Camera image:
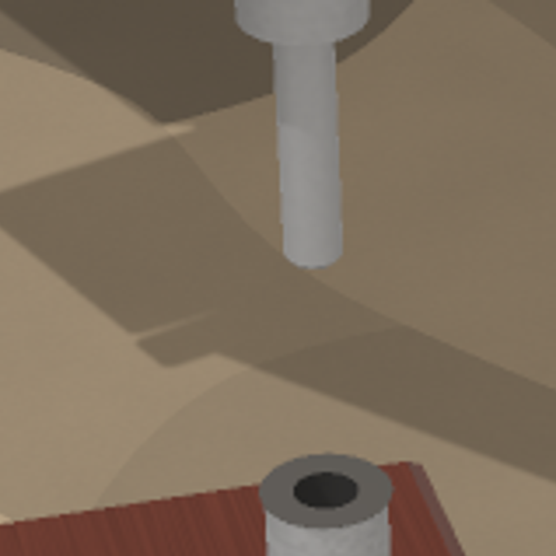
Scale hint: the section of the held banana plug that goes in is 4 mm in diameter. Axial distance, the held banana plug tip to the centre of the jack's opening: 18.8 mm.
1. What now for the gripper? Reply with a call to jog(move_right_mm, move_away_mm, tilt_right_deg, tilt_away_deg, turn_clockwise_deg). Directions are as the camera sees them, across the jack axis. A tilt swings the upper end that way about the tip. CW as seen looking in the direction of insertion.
jog(0.1, -0.1, 0, 0, 0)
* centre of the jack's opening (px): [325, 490]
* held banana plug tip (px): [313, 259]
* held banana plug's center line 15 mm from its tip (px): [304, 57]
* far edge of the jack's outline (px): [325, 472]
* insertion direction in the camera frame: [-0.02, 0.77, 0.64]
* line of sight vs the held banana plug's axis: 60°
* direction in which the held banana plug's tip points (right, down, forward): [-0.02, 0.77, 0.64]
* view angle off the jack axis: 56°
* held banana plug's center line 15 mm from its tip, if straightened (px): [304, 57]
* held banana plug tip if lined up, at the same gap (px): [315, 259]
